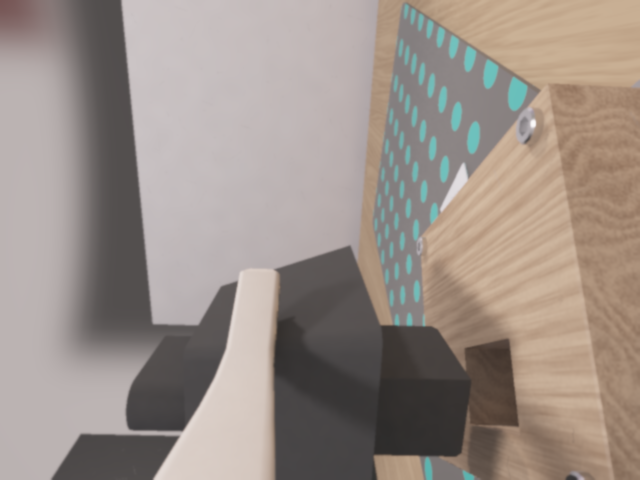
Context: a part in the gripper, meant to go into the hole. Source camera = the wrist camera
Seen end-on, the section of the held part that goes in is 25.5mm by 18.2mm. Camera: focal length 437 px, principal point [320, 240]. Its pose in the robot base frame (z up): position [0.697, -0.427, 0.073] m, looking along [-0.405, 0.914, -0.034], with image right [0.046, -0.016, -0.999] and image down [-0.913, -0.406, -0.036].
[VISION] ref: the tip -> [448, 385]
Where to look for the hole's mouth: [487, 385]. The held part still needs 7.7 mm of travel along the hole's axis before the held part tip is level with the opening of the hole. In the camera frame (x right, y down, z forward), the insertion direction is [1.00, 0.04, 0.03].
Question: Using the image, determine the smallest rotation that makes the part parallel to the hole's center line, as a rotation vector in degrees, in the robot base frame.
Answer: [0, 0, 0]
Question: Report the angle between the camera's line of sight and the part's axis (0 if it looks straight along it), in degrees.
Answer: 72.0°
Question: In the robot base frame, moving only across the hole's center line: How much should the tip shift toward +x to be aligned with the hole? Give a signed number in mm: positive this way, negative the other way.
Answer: 2.8
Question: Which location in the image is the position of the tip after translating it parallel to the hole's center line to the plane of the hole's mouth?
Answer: [481, 386]
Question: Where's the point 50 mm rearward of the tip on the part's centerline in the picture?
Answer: [233, 379]
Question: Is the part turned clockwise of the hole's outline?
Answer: Yes.
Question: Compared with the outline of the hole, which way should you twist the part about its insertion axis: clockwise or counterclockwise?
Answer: Twist it counterclockwise.
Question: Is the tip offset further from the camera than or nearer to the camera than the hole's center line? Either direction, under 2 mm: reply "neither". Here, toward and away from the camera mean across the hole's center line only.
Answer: further
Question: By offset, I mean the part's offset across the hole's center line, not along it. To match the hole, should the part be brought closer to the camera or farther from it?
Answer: Closer
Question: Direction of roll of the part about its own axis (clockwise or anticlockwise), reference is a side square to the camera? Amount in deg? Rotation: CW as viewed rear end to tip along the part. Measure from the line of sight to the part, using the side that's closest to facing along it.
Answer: clockwise, 31.5°
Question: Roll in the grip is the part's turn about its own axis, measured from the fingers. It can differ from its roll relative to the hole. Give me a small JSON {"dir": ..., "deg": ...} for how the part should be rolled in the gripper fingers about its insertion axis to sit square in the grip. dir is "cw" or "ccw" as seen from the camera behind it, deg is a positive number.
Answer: {"dir": "cw", "deg": 30.0}
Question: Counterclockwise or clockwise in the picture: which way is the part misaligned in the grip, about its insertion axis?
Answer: counterclockwise
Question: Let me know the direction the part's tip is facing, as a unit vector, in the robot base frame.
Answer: [0.00, 0.00, -1.00]
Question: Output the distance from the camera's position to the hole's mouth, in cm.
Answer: 11.1 cm
